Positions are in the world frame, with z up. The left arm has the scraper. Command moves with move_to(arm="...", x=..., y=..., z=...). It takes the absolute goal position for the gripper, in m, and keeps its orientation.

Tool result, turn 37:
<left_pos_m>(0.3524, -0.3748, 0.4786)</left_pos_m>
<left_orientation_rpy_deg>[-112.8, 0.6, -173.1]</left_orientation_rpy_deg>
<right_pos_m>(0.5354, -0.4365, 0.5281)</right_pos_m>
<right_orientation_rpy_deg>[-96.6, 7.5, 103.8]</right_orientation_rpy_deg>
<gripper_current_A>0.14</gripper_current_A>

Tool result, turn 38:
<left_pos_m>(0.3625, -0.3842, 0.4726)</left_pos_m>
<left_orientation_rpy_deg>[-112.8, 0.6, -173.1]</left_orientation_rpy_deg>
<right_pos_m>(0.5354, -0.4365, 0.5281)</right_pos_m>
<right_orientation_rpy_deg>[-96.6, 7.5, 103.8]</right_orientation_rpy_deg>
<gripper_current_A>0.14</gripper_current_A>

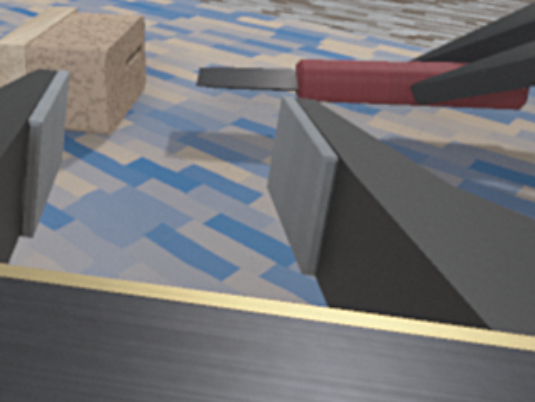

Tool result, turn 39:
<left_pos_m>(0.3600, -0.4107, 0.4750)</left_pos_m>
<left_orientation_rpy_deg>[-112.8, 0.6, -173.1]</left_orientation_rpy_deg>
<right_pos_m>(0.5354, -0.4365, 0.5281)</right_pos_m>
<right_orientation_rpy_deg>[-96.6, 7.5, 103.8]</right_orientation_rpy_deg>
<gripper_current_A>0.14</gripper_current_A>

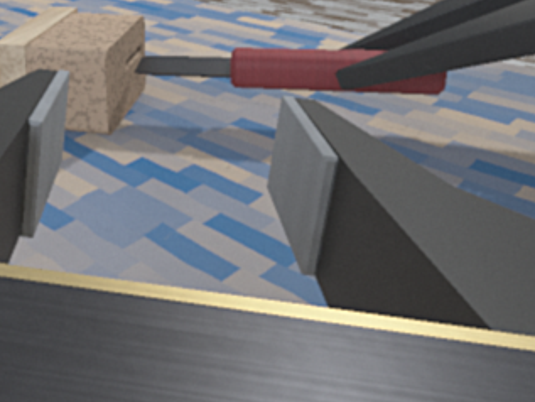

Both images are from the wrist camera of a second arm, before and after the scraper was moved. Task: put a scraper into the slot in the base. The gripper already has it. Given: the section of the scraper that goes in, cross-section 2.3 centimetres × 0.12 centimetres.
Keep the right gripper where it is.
move_to(arm="right", x=0.5354, y=-0.4365, z=0.5281)
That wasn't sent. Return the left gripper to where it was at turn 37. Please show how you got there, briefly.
Now at (0.3600, -0.4107, 0.4750)
Move by (-0.0076, 0.0359, 0.0036)
x: 0.3600 - 0.0076 = 0.3524
y: -0.4107 + 0.0359 = -0.3748
z: 0.4750 + 0.0036 = 0.4786
=> move_to(arm="left", x=0.3524, y=-0.3748, z=0.4786)
